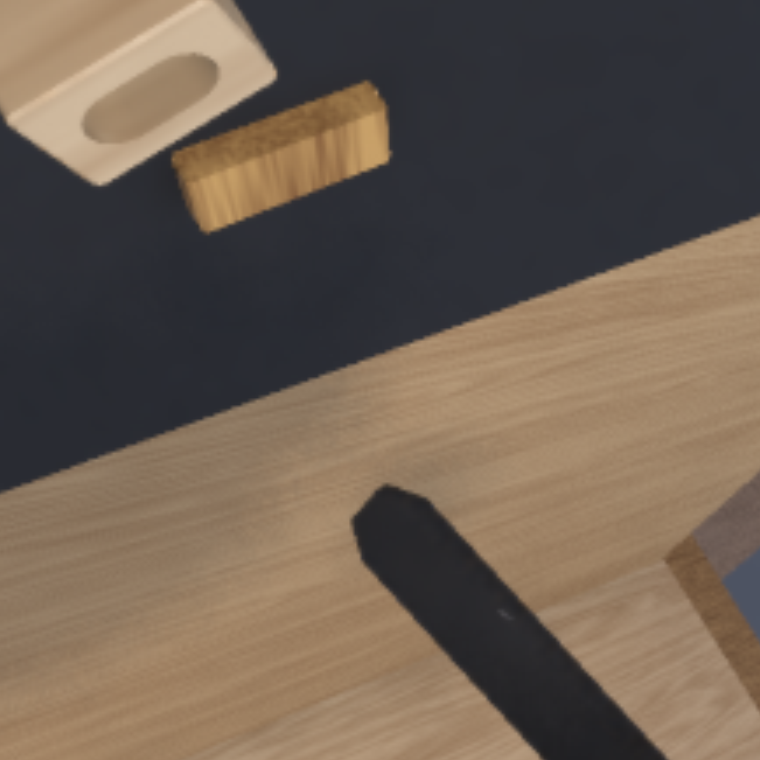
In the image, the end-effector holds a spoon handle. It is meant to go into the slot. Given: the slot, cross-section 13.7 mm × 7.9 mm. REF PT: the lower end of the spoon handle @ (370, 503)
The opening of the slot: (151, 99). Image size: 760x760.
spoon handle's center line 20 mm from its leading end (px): (495, 639)
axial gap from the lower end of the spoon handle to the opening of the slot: 37.2 mm
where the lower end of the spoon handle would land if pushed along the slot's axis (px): (198, 220)
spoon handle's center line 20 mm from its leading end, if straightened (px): (466, 662)
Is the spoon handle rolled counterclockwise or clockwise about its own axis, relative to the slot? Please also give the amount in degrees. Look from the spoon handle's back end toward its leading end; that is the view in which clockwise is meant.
counterclockwise, 17°
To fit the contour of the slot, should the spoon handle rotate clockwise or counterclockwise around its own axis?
clockwise
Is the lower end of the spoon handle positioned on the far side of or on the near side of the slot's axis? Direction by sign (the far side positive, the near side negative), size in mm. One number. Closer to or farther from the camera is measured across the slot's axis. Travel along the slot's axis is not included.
+22.5
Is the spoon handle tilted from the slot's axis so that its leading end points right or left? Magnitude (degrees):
left, 11°
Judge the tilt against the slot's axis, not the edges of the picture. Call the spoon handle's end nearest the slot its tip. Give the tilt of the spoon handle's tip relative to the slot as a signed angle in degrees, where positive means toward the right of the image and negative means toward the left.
-11°
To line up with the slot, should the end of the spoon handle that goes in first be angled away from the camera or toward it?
toward
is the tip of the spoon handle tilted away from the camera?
yes
